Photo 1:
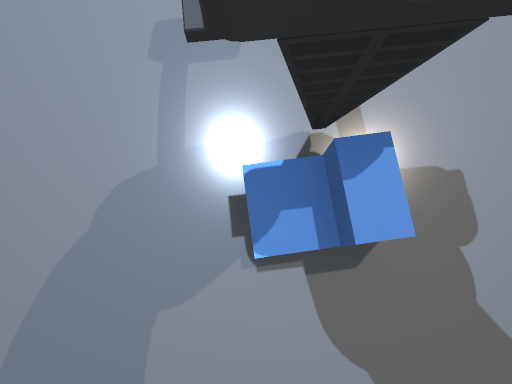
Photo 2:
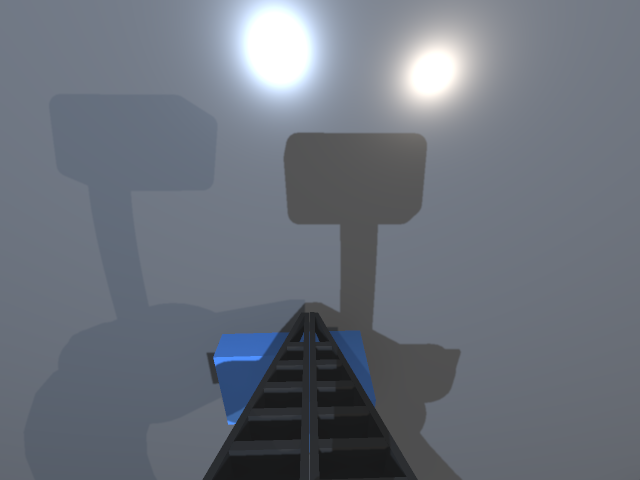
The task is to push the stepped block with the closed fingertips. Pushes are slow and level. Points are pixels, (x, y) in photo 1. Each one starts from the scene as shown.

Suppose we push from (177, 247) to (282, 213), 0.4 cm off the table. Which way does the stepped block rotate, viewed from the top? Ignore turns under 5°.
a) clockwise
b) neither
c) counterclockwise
b

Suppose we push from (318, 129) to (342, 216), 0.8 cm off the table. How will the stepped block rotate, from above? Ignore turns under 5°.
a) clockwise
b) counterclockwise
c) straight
a

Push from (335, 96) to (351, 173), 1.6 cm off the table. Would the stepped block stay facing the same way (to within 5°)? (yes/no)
no

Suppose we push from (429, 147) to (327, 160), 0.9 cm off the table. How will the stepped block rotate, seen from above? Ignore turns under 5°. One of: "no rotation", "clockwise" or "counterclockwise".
counterclockwise

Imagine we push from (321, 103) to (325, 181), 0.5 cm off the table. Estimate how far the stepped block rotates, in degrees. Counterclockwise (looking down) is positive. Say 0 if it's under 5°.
0

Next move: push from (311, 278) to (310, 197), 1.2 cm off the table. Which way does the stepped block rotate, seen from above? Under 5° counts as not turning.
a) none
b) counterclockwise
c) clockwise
c

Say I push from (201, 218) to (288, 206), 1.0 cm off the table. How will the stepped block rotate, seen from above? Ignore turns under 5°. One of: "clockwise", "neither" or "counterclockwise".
neither

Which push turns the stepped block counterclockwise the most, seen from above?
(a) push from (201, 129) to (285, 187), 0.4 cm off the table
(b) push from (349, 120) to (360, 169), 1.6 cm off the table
(a)
